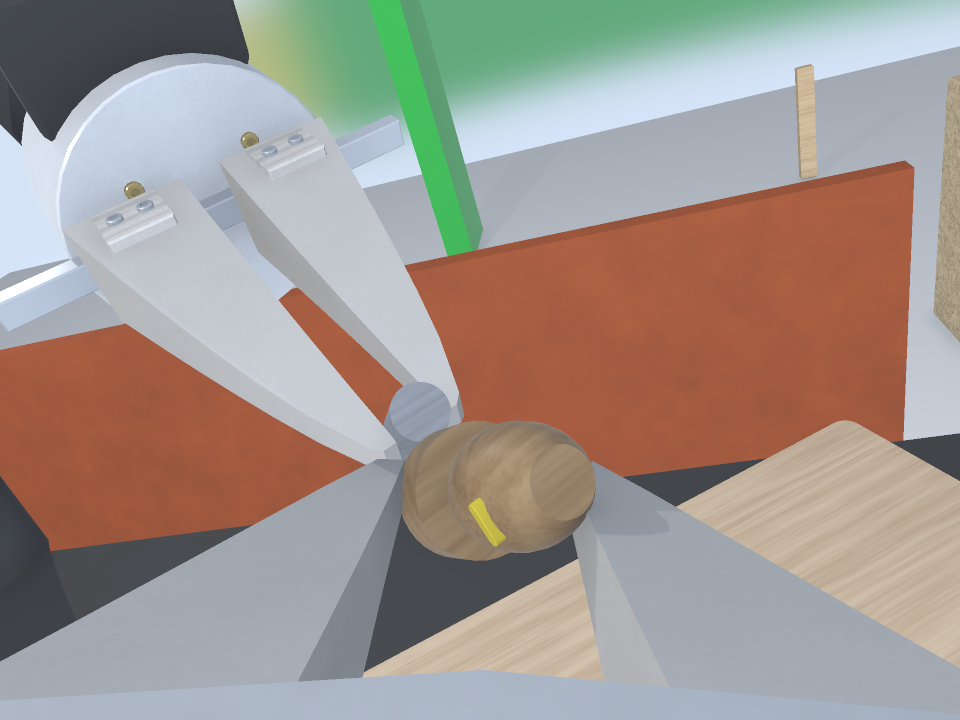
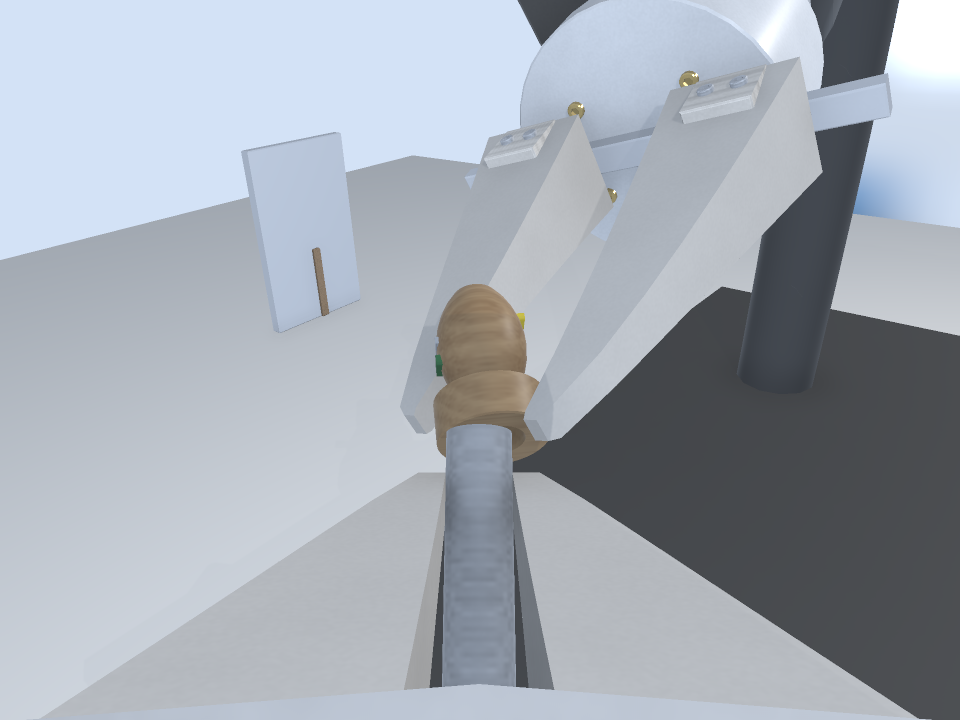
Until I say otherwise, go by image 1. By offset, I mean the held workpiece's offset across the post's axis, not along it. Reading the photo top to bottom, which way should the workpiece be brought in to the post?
Toward the top
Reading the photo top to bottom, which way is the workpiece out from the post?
Toward the bottom
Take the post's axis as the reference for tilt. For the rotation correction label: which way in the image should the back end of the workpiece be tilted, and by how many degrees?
Left, 12°
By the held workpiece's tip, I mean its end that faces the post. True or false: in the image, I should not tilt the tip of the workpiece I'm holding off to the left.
True
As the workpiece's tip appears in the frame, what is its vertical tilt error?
Tip tilted up
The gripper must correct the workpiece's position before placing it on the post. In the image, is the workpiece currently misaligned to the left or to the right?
To the right
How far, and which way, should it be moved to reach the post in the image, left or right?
7 mm left
